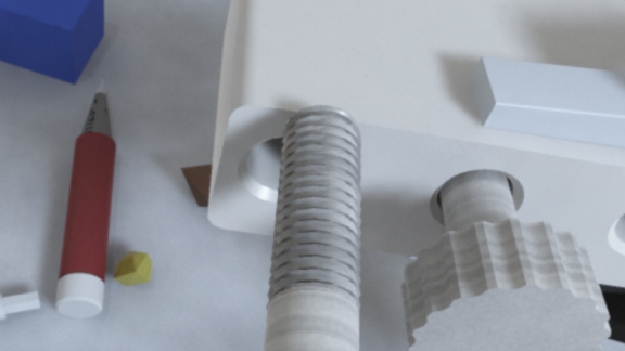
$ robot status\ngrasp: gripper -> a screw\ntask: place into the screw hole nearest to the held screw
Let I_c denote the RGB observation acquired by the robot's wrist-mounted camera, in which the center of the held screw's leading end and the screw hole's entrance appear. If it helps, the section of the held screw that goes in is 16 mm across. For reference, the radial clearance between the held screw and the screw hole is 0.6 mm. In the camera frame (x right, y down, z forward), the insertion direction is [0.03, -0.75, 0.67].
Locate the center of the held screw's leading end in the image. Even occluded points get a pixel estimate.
x=322, y=131
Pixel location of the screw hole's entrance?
x=285, y=171
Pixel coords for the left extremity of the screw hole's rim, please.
x=246, y=172
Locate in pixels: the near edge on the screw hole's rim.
x=284, y=143
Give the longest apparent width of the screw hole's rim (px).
77
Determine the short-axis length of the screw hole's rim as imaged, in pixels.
54
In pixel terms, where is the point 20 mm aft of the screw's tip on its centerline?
x=318, y=207
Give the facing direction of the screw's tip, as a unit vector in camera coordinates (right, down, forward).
[0.09, -0.78, 0.62]
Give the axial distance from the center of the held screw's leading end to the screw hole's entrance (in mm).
3.4
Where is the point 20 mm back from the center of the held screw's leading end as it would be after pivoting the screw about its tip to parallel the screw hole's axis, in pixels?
x=325, y=204
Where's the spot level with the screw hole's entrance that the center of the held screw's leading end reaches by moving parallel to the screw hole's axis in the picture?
x=321, y=119
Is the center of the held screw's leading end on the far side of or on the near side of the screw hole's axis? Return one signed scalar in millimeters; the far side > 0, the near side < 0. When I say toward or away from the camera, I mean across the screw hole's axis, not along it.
-15.1
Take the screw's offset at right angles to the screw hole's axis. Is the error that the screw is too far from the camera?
No
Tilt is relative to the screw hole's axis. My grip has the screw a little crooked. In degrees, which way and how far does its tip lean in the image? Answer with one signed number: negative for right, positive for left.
-4°
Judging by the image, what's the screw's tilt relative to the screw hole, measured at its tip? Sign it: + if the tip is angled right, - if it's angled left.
4°
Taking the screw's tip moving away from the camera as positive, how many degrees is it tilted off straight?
-3°
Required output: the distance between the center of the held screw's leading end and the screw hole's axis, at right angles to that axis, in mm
17.1
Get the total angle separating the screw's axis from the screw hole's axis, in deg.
5
